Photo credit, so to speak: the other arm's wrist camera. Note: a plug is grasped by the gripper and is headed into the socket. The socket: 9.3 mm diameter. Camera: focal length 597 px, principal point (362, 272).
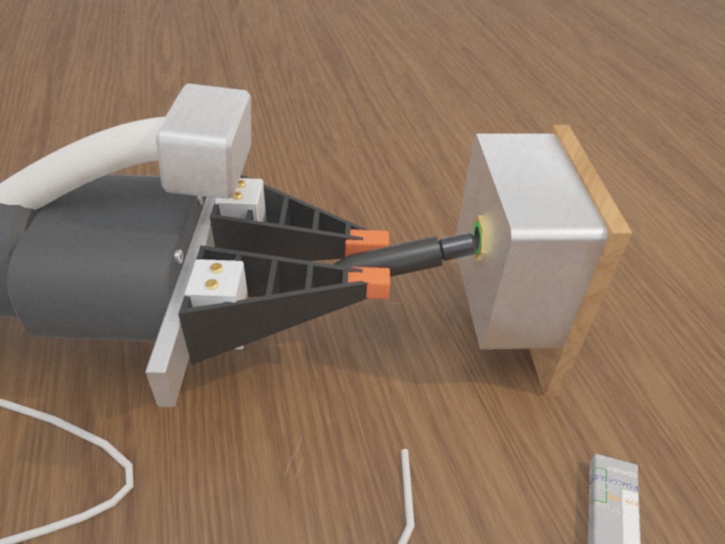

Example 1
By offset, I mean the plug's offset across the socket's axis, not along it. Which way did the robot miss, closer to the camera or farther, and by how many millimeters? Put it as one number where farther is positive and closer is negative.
-4.0 mm
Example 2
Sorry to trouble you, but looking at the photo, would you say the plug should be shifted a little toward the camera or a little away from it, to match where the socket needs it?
away
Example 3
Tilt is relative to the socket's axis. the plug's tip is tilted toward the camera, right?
yes
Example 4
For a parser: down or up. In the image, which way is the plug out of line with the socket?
down
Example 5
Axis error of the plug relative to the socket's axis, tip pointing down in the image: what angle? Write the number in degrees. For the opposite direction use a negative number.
-12
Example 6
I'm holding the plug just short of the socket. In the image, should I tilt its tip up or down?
Down
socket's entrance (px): (476, 237)
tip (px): (474, 243)
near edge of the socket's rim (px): (479, 237)
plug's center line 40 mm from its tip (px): (373, 264)
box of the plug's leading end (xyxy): [472, 235, 476, 250]
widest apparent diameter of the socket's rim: 24 px
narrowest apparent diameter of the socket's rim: 6 px
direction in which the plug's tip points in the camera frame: [0.98, -0.21, -0.06]
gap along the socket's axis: 1.9 mm
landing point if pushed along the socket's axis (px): (479, 242)
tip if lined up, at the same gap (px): (472, 238)
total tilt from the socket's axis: 13°
